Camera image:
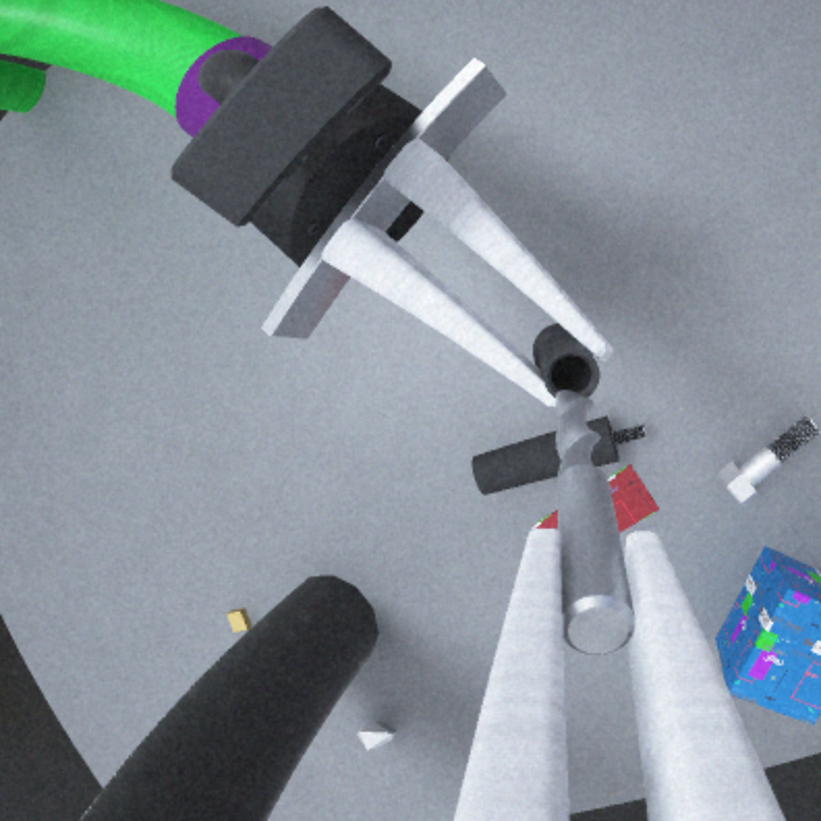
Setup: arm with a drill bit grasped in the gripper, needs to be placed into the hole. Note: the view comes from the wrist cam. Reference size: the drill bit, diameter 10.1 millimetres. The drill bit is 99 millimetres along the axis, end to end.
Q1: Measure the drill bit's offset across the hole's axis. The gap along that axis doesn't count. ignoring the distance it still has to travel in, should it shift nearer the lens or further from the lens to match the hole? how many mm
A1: nearer the lens, 6 mm
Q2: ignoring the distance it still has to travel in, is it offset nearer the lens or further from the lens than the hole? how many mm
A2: further from the lens, 6 mm
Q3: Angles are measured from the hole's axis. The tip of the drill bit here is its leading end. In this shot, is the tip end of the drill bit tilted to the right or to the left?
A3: It's tilted to the right.
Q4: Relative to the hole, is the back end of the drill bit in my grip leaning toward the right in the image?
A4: No
